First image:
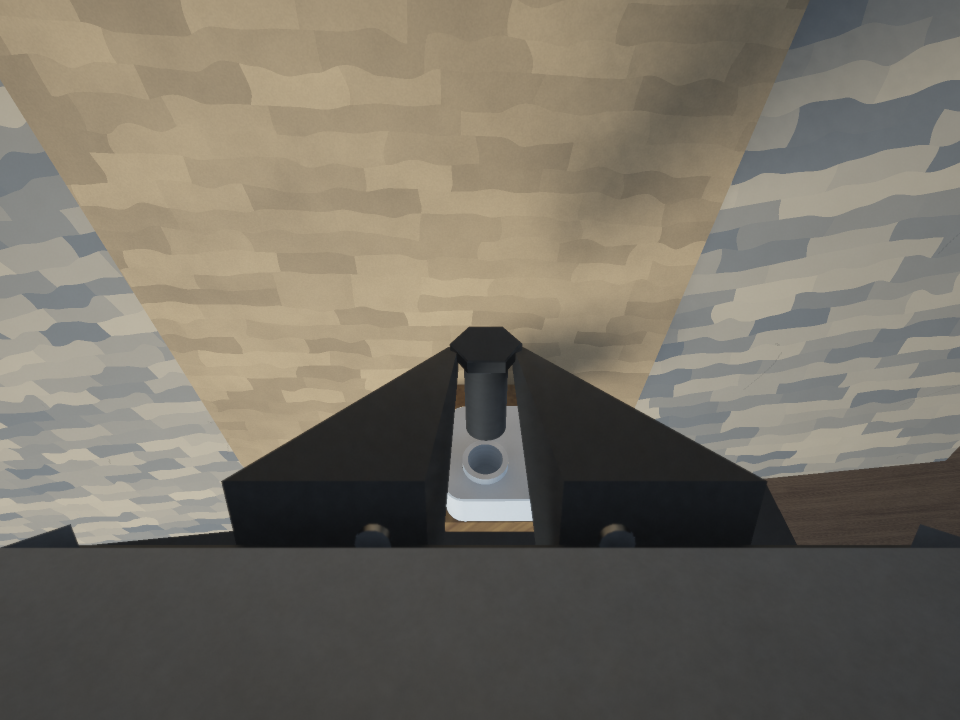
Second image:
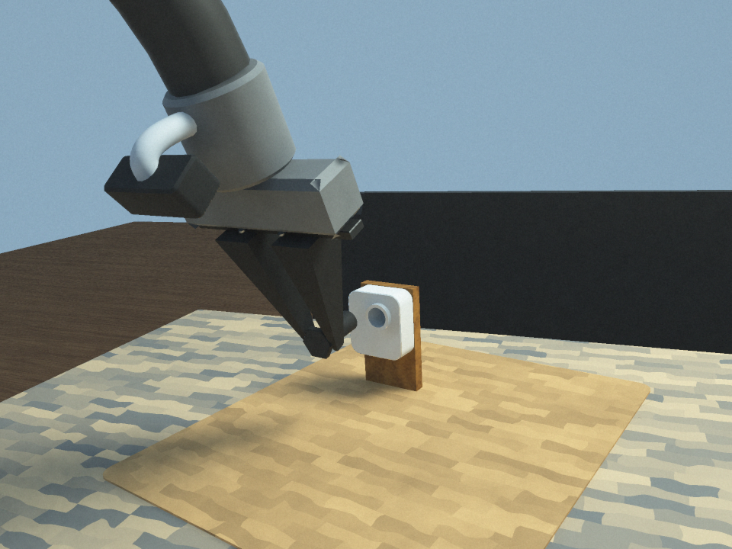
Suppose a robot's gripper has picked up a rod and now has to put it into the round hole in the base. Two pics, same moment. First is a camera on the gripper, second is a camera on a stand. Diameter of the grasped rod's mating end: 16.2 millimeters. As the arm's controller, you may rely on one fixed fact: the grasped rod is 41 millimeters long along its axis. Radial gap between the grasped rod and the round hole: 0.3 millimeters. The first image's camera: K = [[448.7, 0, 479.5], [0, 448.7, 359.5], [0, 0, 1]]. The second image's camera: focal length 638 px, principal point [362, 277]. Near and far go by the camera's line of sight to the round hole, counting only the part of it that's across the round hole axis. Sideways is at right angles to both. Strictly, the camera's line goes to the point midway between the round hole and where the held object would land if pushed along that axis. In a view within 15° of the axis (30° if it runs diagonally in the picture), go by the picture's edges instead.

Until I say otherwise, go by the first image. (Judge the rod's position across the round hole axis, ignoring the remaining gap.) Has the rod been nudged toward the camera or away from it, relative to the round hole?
Toward it
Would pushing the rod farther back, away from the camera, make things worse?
No
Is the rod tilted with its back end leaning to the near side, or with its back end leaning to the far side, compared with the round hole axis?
Far side
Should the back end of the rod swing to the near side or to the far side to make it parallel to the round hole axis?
Near side
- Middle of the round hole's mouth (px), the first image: [485, 458]
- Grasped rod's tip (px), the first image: [485, 426]
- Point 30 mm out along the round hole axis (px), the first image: [485, 420]
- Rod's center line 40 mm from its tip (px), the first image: [486, 344]
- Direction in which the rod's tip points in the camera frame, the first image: [0.01, 0.80, 0.59]
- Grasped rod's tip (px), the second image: [348, 320]
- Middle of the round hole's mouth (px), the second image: [376, 317]
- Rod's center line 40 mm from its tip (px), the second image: [316, 343]
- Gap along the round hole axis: 38.4 mm
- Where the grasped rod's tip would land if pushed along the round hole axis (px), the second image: [376, 306]
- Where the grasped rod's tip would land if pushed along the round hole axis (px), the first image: [485, 476]
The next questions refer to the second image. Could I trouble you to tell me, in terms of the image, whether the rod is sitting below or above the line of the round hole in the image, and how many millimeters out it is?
Above, 8.2 mm
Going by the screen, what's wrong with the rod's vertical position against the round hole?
It's high
